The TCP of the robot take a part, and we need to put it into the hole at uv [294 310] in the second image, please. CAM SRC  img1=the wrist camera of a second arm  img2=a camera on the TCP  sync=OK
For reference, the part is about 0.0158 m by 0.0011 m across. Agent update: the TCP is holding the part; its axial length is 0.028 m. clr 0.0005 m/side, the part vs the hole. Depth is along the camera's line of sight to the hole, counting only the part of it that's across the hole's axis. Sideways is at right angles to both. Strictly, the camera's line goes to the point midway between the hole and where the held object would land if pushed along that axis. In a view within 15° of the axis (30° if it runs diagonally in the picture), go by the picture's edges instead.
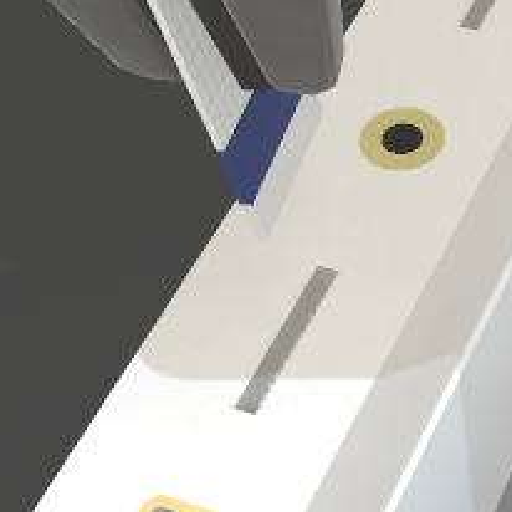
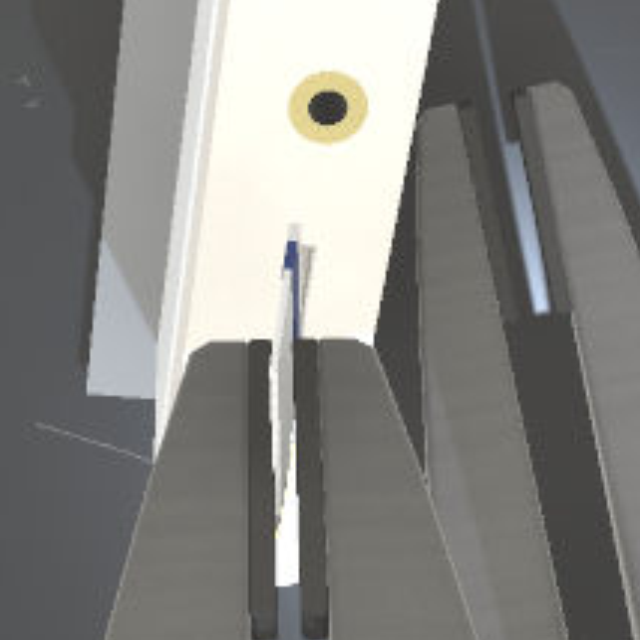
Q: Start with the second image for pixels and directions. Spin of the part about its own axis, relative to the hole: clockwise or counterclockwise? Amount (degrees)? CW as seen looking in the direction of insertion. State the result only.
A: 9 degrees counterclockwise

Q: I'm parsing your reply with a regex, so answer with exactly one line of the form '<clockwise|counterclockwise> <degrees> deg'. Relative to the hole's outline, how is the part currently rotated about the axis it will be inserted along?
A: counterclockwise 9 deg

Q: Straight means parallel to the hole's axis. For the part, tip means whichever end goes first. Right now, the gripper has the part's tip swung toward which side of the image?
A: Right

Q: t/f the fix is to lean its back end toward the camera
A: false

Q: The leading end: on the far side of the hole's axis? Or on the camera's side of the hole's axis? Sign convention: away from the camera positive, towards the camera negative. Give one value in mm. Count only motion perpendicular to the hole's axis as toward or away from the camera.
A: -9.4

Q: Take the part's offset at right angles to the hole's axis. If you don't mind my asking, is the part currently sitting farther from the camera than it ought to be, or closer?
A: closer
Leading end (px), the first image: (290, 173)
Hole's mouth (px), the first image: (287, 335)
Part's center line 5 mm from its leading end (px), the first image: (272, 129)
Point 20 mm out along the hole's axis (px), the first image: (235, 182)
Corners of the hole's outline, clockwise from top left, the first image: (317, 263), (337, 269), (254, 412), (233, 405)
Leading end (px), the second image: (296, 291)
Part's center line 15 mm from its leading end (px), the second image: (286, 366)
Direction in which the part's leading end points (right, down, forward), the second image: [0.07, -0.43, 0.90]
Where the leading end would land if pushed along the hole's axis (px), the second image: (290, 239)
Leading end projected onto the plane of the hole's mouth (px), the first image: (314, 254)
